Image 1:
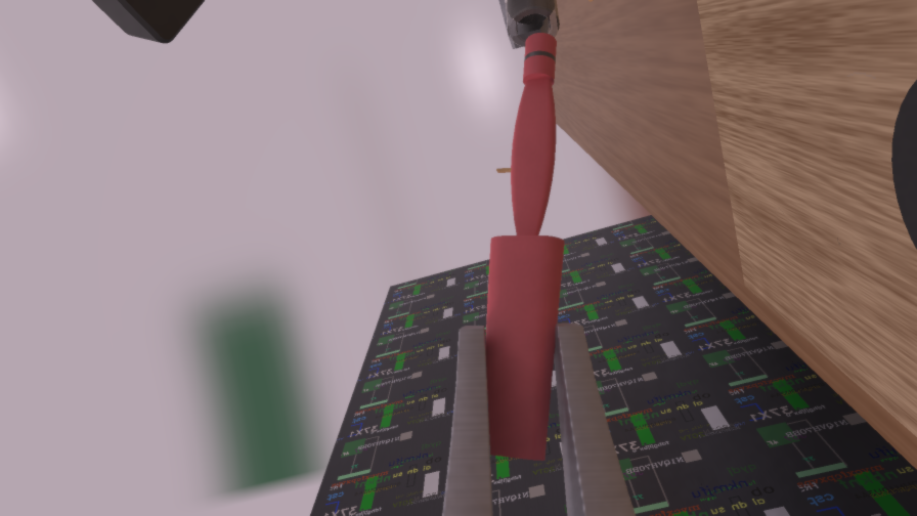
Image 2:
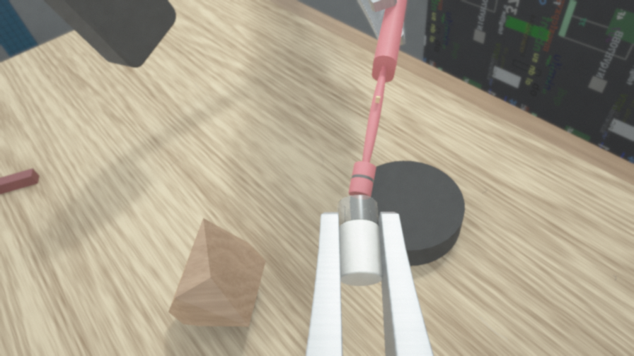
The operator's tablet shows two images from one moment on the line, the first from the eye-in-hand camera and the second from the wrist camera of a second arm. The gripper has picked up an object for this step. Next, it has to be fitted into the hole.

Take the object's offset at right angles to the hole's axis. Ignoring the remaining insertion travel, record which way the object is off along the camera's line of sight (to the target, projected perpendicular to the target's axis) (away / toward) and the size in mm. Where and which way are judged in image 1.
Away, 0.7 mm

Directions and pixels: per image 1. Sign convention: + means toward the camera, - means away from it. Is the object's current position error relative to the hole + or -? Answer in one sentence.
The error is -.

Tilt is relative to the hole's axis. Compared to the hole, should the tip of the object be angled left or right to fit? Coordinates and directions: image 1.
Left.

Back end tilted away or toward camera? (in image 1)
away

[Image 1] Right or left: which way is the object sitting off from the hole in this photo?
right

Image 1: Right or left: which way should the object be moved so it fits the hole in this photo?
left

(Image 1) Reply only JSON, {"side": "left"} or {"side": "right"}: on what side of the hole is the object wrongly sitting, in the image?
{"side": "right"}
